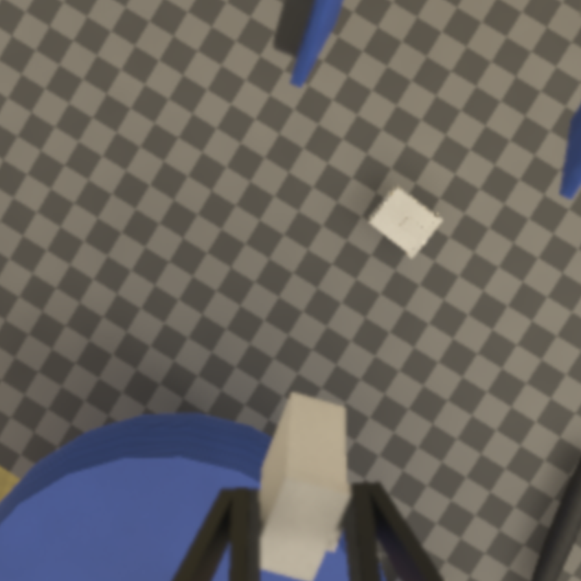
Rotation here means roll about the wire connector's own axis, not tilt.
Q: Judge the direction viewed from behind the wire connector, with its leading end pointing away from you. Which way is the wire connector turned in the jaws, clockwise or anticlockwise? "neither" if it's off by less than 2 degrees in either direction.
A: Clockwise
